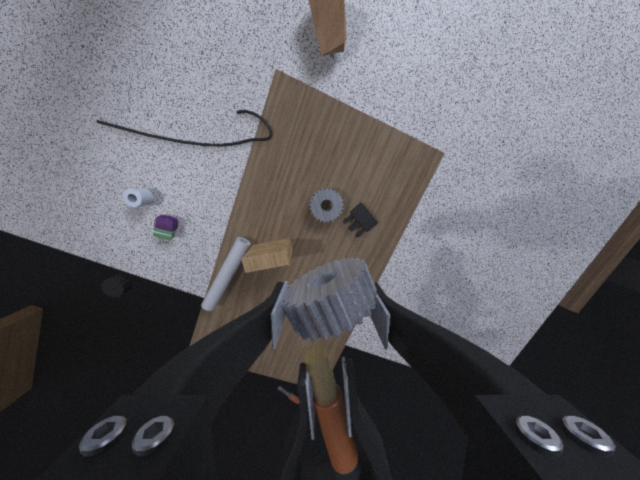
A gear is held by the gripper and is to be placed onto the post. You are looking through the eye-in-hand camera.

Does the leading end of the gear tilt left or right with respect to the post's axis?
right

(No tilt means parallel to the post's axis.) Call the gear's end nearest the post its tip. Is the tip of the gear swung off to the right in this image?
Yes.

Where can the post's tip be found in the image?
(315, 354)

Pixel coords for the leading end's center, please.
(335, 308)

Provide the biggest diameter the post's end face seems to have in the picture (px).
25 px

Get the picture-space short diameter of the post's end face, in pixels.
16 px

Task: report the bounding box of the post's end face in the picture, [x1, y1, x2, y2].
[303, 346, 327, 364]

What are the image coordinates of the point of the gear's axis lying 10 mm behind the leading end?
(327, 291)

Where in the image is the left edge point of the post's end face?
(303, 358)

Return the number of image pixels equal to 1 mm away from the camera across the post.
1.3

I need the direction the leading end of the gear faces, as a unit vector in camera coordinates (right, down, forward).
[0.40, 0.90, 0.18]

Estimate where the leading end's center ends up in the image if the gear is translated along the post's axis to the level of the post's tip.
(344, 345)
